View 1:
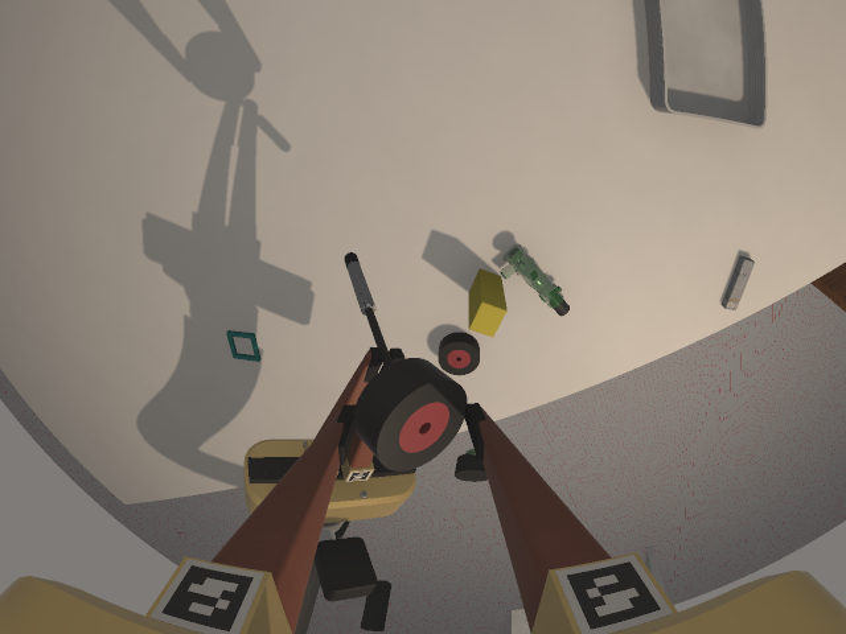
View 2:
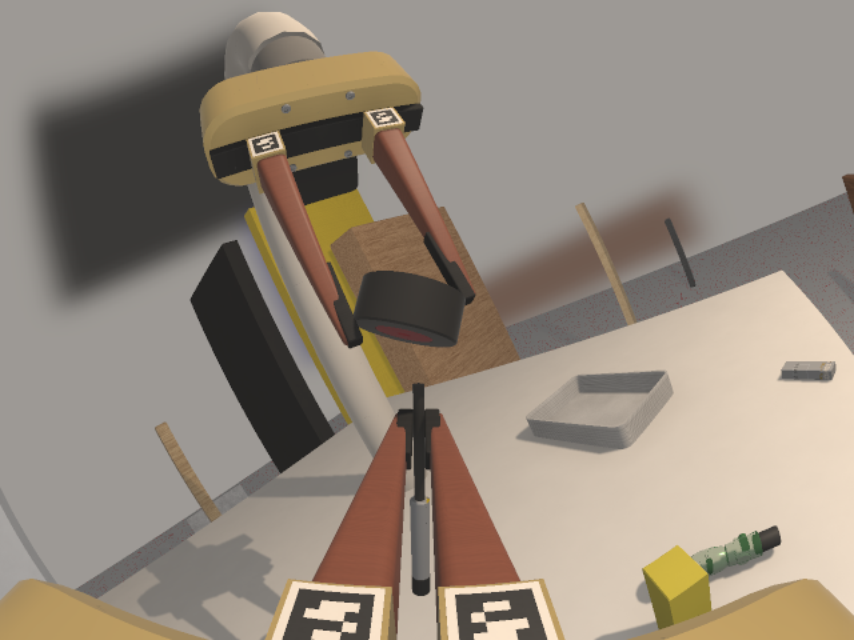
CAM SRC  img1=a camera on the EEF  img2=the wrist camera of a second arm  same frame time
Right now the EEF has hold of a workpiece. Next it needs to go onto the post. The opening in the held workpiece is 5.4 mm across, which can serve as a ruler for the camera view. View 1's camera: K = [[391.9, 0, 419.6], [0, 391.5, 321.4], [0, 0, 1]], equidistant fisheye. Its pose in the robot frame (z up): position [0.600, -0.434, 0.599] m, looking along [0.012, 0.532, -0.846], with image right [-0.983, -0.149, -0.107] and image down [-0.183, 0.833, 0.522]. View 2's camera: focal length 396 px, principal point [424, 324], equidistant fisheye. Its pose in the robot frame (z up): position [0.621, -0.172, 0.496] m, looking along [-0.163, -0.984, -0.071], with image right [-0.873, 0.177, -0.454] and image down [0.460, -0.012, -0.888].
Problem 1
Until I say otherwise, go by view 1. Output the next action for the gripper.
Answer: Swing the workpiece's tail end 19 deg to the left and 8 deg away from the viewer, pivoting on its leading end. Shift the workpiece 2 mm to the right and 8 mm away from the viewer. Then slide it straight on.
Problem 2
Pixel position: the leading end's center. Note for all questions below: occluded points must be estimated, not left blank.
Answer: [398, 402]
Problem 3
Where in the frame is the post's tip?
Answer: [393, 379]
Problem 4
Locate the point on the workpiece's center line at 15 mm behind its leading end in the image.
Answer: [420, 423]
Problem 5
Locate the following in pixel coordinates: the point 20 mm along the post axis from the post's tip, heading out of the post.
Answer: [407, 414]
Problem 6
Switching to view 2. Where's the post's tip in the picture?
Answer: [418, 384]
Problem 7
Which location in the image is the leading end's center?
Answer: [403, 334]
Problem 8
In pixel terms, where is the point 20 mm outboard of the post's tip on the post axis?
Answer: [417, 332]
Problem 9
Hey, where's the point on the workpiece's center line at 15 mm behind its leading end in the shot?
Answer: [412, 297]
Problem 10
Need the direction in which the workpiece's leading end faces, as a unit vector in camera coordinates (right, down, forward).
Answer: [-0.21, 0.96, -0.19]
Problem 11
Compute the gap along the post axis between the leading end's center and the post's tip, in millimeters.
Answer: 18 mm
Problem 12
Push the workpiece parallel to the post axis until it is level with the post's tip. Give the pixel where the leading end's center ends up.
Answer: [404, 380]
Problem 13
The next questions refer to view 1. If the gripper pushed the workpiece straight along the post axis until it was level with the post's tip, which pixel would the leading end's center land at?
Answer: [386, 369]
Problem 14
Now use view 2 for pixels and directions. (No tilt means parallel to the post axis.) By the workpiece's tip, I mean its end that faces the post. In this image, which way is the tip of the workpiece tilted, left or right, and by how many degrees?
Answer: Left, 13 degrees
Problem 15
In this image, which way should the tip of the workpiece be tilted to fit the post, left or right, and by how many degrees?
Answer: Right, 13 degrees
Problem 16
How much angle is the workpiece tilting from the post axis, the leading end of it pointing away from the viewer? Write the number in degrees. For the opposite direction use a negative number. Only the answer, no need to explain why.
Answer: -17
